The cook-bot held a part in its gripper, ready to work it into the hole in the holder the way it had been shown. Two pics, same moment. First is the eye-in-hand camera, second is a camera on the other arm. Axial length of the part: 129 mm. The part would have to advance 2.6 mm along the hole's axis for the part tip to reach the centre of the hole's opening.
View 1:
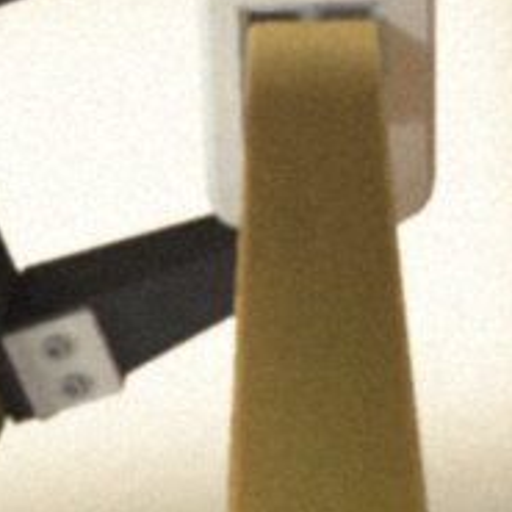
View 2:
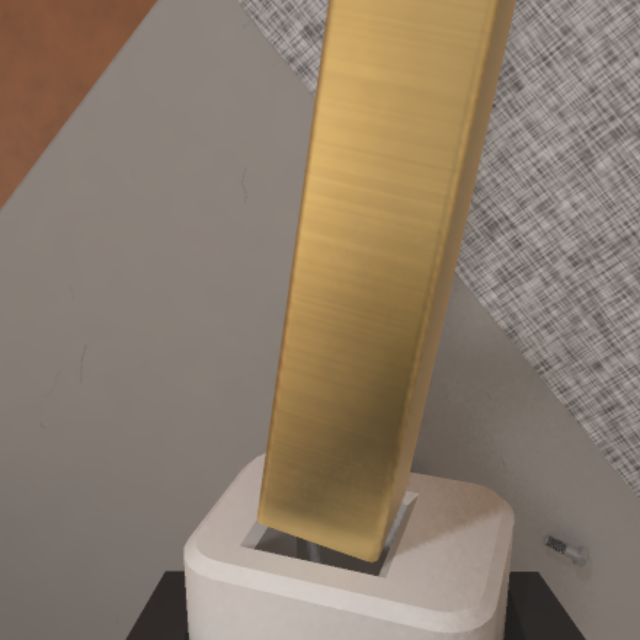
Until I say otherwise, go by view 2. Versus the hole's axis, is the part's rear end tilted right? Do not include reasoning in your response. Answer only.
yes
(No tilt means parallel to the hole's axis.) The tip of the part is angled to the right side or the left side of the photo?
It is angled to the left side.
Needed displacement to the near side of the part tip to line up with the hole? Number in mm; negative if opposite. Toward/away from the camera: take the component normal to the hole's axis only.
0.0
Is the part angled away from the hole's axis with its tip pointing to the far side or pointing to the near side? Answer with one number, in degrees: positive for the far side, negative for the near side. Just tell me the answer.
4.3
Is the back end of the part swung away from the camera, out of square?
No
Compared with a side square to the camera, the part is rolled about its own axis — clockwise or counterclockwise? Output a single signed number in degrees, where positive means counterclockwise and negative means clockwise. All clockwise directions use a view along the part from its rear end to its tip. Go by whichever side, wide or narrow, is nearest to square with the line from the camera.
-11.1
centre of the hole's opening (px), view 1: (313, 73)
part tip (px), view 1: (313, 78)
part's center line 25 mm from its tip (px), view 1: (316, 161)
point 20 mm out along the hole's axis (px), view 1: (318, 118)
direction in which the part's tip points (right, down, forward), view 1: [0.02, -0.47, 0.88]
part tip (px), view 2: (333, 505)
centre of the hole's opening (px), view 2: (333, 518)
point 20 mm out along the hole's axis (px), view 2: (334, 409)
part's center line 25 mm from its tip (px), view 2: (357, 373)
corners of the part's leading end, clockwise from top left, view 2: (296, 455), (406, 490), (376, 564), (253, 521)
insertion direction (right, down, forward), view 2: [0.01, 0.94, 0.34]
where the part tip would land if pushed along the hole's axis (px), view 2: (333, 518)
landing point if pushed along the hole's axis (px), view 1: (313, 73)
